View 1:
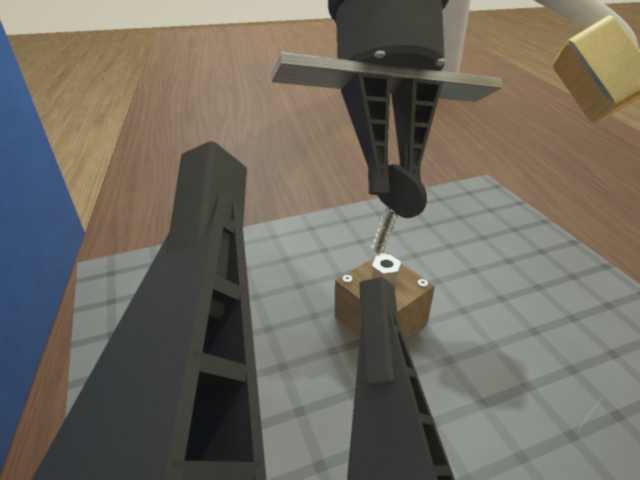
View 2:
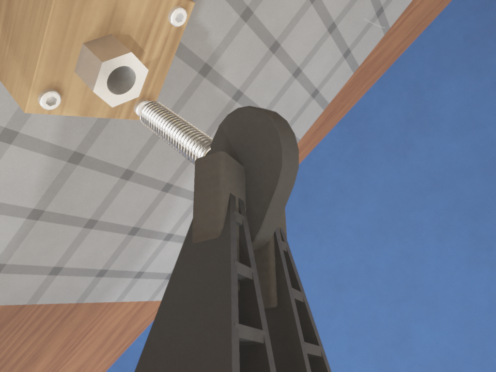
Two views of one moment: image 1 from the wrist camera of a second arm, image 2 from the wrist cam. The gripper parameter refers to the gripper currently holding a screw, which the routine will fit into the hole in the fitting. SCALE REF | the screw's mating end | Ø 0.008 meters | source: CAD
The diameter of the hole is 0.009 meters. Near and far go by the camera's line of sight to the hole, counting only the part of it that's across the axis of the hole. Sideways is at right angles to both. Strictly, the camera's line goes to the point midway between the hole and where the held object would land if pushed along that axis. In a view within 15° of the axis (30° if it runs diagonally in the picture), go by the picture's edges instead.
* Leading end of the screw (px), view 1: [377, 249]
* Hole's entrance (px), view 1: [386, 263]
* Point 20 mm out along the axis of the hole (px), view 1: [389, 237]
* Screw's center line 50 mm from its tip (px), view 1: [404, 179]
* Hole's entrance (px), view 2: [121, 80]
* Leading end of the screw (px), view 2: [151, 113]
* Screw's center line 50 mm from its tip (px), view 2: [265, 197]
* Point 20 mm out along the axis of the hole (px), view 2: [159, 117]
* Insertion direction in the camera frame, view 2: [-0.64, -0.60, 0.49]
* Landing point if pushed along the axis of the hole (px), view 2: [131, 93]
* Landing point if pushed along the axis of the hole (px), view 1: [376, 263]
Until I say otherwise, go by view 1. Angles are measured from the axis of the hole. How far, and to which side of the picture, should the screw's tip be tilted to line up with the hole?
12° to the right
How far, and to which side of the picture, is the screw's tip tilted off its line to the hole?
12° to the left
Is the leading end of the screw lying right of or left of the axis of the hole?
Left
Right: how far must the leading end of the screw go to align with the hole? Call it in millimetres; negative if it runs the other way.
6.0
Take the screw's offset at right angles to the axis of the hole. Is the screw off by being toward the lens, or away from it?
Toward the lens, 1.2 mm.
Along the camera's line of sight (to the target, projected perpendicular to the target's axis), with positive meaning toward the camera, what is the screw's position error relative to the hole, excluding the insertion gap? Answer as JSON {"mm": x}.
{"mm": 1.2}
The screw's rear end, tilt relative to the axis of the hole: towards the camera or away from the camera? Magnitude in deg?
Towards, 1°
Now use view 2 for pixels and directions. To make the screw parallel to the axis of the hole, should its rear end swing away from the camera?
Yes
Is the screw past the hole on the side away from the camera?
Yes
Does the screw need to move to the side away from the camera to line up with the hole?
No
